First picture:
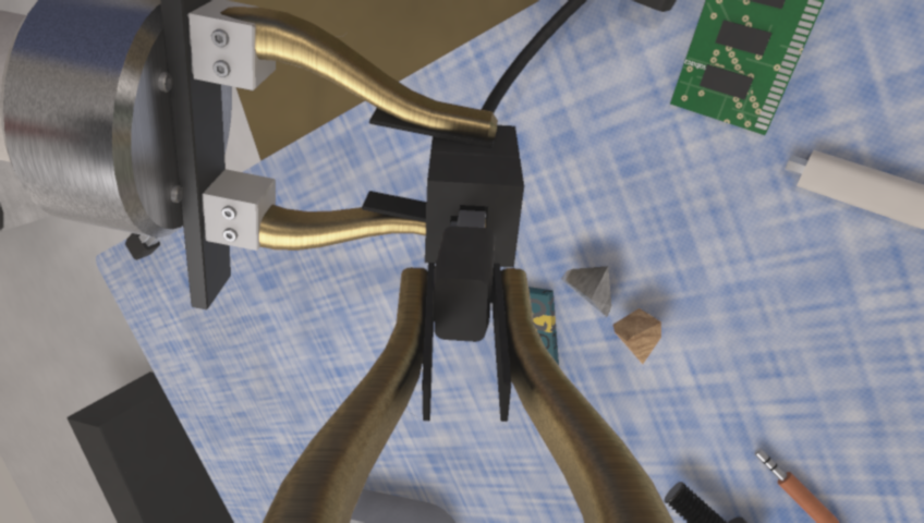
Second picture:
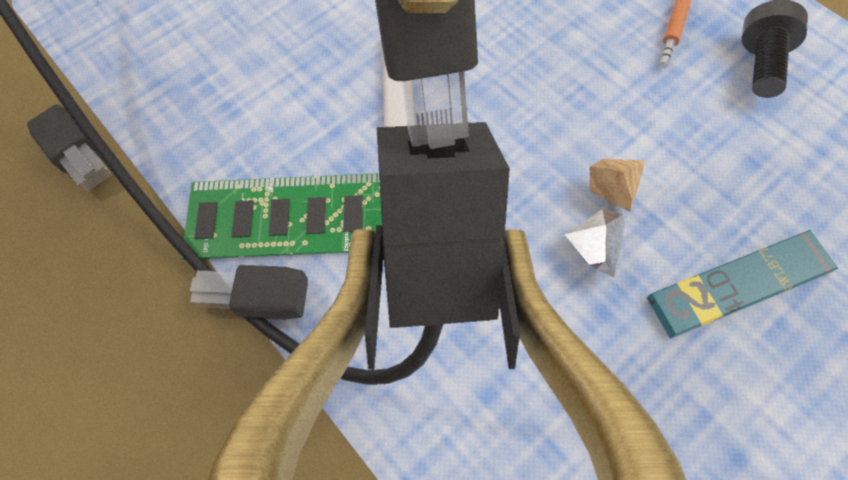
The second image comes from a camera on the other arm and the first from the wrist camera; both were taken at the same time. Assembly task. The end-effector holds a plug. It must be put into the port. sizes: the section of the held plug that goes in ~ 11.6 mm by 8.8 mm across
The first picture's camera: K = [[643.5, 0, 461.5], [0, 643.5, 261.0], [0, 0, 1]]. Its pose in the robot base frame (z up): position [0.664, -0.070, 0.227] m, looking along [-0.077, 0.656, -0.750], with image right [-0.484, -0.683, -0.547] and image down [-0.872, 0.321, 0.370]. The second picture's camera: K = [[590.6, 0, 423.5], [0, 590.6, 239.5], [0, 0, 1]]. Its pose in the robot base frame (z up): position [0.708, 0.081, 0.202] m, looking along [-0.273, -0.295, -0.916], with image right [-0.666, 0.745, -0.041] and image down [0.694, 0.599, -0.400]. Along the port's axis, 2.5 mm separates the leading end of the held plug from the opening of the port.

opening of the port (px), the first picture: [472, 226]
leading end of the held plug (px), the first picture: [472, 231]
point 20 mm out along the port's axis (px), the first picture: [472, 270]
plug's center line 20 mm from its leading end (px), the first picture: [466, 268]
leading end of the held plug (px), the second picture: [438, 135]
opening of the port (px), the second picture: [438, 146]
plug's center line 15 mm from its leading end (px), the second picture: [430, 65]
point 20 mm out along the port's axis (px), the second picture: [438, 49]
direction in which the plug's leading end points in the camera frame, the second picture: [0.11, 0.79, 0.61]
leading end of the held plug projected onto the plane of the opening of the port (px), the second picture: [438, 146]
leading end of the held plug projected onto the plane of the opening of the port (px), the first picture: [472, 226]
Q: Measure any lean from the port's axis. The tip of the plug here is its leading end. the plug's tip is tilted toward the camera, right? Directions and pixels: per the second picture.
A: no
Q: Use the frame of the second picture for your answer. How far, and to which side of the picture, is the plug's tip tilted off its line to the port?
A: 6° to the right
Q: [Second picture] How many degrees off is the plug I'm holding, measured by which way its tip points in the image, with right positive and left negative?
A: 6°
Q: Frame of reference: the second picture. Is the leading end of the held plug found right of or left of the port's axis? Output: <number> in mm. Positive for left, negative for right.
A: 0.0
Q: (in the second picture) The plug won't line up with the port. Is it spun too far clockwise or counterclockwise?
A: It's spun 2° too far counterclockwise.
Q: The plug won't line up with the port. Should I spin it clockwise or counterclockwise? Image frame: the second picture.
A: Spin it 2° clockwise.
